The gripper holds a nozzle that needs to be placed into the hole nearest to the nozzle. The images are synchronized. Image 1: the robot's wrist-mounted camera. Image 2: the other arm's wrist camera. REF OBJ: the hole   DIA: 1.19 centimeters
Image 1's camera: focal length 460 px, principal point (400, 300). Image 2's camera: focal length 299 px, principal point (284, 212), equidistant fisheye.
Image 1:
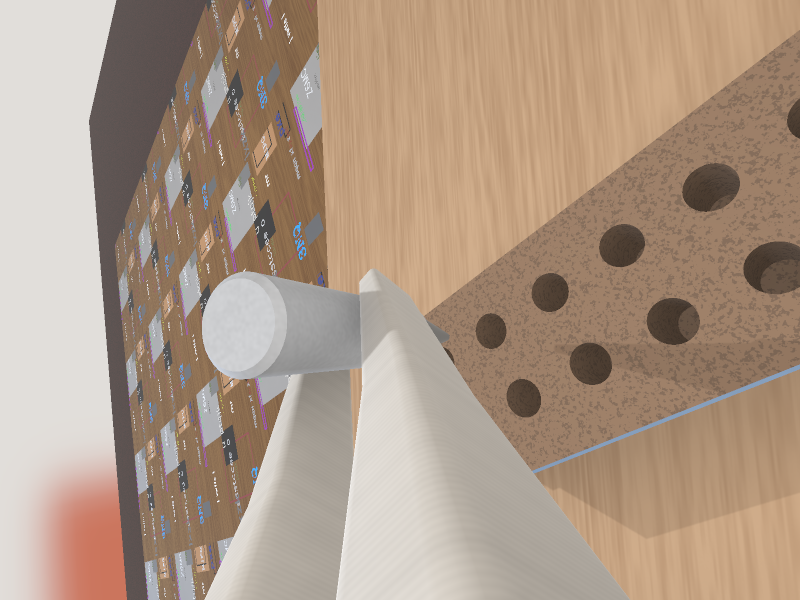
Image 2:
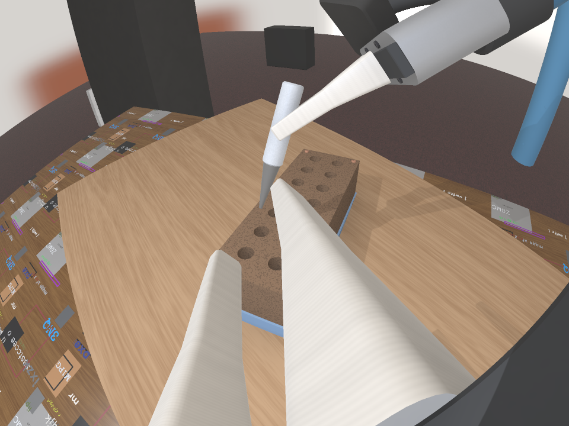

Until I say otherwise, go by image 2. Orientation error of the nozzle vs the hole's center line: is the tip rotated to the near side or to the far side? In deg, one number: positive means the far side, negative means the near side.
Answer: -12

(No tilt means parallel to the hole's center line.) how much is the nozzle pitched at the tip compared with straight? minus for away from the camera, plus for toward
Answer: +12°

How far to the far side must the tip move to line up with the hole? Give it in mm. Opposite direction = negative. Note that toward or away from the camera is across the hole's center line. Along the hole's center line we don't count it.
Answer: 2

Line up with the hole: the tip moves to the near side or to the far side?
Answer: far side

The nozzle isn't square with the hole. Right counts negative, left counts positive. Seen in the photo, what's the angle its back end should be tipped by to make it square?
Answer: 17°
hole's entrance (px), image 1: (490, 331)
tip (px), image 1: (445, 336)
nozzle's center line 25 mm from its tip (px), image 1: (415, 335)
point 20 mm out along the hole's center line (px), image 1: (454, 330)
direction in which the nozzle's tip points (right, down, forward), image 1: [0.39, 0.09, 0.92]
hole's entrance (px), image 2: (261, 231)
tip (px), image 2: (260, 207)
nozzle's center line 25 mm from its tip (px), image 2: (269, 174)
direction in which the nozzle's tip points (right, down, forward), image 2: [-0.26, 0.87, 0.43]
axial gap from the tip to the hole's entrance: 24 mm
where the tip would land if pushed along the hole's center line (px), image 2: (262, 233)
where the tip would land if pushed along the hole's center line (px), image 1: (490, 337)
